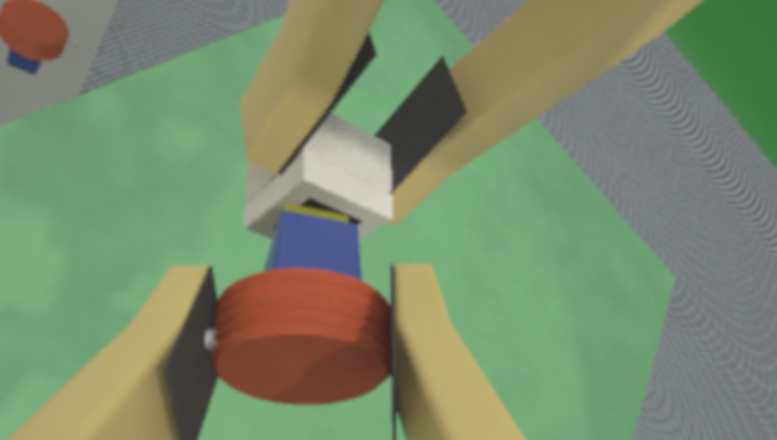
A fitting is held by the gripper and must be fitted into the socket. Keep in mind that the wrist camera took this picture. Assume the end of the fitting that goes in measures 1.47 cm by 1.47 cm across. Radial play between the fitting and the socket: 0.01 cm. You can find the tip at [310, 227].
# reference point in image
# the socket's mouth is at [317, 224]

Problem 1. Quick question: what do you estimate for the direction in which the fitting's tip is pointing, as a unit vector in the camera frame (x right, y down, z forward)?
[-0.02, -0.87, 0.49]
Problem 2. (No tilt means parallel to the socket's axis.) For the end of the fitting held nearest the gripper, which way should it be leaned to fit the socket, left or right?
right
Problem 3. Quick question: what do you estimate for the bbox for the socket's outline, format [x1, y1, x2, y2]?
[274, 198, 361, 247]
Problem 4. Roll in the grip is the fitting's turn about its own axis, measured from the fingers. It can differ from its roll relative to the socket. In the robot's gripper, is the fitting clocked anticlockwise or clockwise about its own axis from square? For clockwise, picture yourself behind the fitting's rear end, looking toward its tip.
Clockwise
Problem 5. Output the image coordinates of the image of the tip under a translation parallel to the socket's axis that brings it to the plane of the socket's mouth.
[310, 216]
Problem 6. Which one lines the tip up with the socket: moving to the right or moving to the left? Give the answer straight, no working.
Right
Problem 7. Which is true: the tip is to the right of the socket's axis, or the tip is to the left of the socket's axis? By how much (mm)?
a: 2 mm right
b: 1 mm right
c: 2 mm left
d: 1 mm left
c
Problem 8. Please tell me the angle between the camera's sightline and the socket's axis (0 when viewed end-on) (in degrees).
56°
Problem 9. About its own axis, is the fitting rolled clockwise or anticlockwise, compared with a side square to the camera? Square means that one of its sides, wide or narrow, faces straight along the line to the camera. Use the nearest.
Clockwise
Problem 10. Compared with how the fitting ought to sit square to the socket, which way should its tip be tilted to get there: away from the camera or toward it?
Toward it
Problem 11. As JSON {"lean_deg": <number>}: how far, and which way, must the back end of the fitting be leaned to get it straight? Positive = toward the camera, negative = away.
{"lean_deg": -3}
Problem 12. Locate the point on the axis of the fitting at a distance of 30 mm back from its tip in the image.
[304, 340]
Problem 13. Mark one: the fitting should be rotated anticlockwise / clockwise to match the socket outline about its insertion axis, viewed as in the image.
clockwise
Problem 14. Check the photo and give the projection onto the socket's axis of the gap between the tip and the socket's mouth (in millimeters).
3 mm
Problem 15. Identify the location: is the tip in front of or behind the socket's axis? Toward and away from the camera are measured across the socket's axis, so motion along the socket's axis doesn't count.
In front
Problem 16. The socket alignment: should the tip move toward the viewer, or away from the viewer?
Away
